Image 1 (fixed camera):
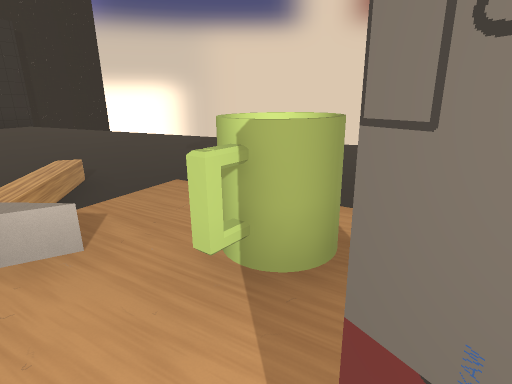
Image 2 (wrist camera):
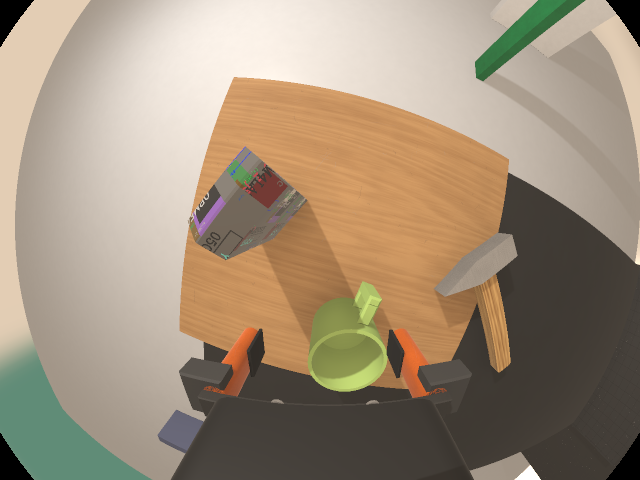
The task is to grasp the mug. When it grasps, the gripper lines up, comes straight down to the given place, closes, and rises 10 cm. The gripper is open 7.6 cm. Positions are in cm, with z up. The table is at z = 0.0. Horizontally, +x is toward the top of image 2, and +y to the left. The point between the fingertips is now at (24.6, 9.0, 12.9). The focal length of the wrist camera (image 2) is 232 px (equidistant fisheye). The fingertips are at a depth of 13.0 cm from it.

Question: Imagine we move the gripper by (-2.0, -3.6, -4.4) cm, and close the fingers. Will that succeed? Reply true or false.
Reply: false

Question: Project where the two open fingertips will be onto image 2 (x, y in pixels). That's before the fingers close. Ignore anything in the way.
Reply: (323, 337) and (414, 333)
